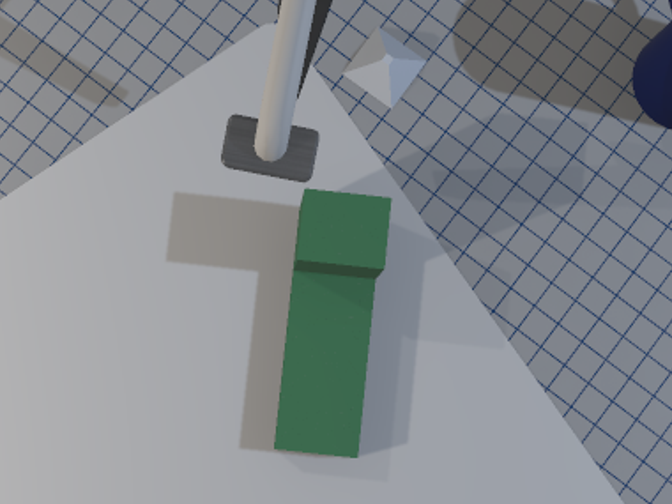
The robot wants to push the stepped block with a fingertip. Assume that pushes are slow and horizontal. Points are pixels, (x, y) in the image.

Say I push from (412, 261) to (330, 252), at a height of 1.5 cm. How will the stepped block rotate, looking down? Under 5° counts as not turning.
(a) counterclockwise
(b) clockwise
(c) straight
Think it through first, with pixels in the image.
In the image, it goes mostly left.
The center of mass is at (333, 291).
The push's line passes above the center of mass.
Pushing left, above the center of mass, turns it counterclockwise.
Answer: a
